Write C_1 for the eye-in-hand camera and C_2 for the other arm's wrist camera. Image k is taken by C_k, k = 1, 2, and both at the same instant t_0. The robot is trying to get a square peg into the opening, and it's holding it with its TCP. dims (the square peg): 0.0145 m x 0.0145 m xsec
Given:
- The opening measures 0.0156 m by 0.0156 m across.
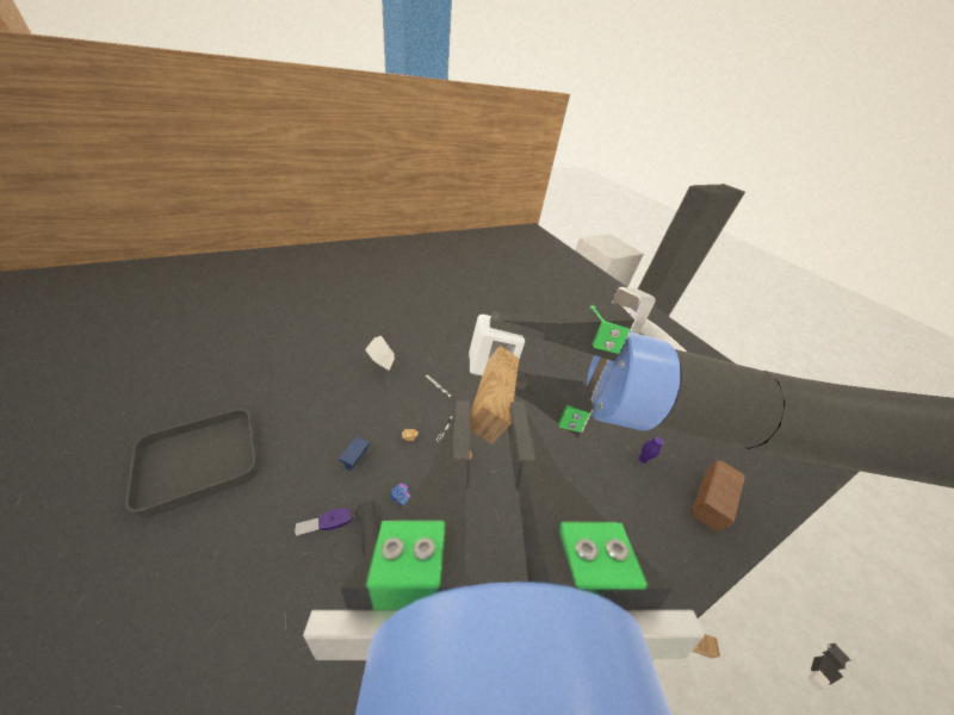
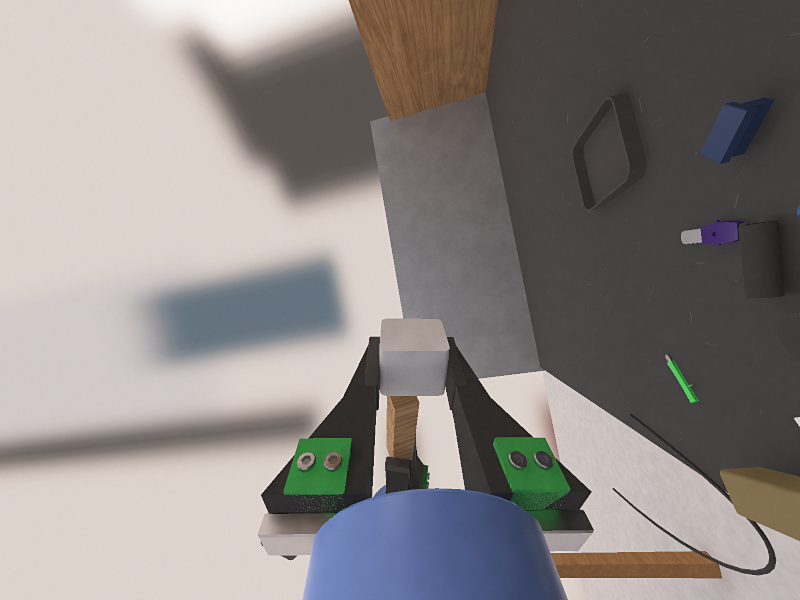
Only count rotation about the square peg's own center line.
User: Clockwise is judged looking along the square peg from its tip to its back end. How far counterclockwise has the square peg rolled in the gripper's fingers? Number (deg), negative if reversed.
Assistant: +30.2

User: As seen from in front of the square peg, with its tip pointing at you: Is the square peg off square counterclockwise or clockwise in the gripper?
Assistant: Counterclockwise

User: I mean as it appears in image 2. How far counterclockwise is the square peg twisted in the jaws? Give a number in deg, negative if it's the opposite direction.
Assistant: +30.2
